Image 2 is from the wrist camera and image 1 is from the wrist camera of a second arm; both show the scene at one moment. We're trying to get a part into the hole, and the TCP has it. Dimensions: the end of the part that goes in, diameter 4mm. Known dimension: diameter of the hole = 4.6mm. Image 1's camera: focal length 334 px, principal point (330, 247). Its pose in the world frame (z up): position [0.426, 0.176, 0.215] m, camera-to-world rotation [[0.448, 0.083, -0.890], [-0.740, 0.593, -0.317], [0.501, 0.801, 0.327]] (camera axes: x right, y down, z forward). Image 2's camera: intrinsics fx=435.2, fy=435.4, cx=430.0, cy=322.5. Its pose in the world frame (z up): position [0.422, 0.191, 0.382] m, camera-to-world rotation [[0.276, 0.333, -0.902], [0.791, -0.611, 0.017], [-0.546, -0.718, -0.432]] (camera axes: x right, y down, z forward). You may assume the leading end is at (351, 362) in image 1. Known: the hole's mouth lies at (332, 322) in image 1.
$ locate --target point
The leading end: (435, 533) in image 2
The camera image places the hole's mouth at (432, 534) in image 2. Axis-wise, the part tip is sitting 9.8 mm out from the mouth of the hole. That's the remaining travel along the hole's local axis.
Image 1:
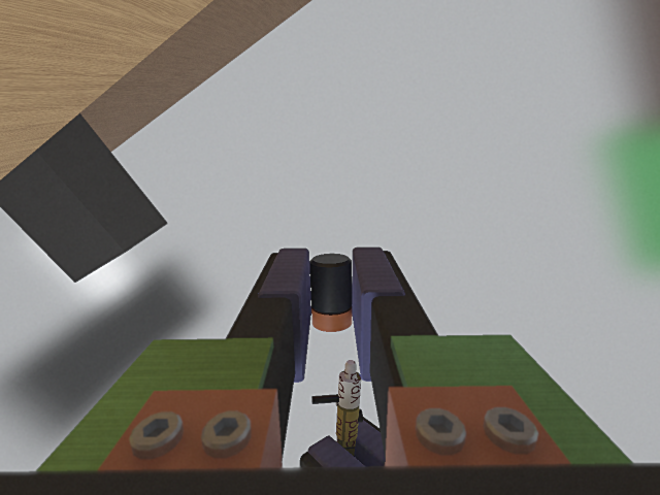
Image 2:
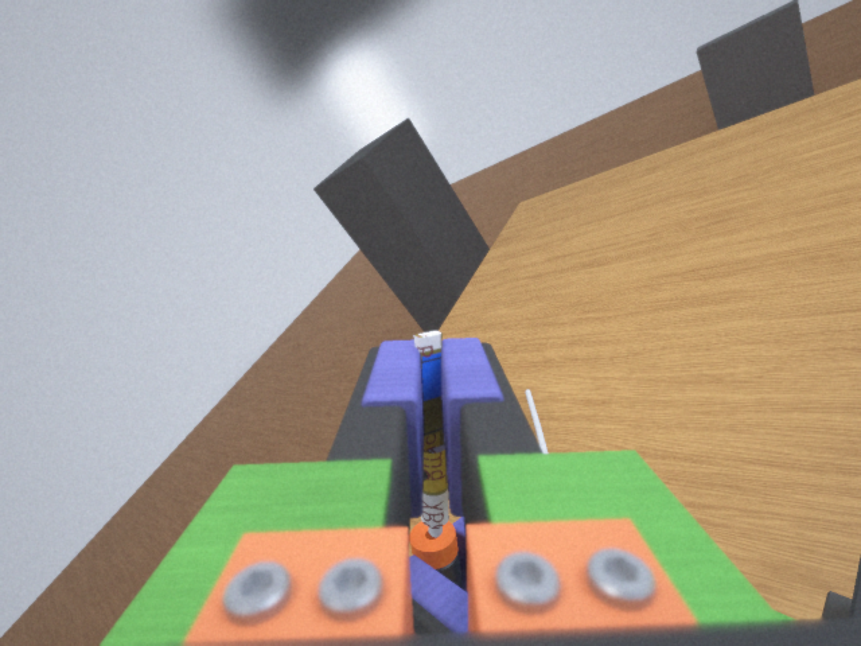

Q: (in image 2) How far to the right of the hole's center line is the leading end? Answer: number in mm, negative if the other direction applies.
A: 1
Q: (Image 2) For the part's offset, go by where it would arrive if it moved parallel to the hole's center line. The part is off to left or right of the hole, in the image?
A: Right
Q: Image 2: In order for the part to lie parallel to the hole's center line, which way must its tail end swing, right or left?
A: left
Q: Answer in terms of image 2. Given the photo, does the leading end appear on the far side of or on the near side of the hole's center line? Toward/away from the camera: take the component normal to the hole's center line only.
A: near side
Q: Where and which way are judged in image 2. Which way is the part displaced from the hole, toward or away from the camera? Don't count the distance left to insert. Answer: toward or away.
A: toward
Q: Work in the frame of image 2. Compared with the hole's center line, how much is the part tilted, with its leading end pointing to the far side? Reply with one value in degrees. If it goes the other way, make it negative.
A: 1
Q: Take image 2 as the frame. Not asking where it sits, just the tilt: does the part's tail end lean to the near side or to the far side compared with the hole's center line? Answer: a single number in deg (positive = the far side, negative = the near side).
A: -1
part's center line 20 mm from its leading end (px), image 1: (347, 414)
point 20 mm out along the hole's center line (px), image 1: (333, 370)
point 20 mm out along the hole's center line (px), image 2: (423, 478)
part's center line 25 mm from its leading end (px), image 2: (432, 453)
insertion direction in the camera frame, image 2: [0.13, 0.96, 0.25]
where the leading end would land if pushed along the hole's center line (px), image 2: (440, 562)
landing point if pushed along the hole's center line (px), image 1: (350, 335)
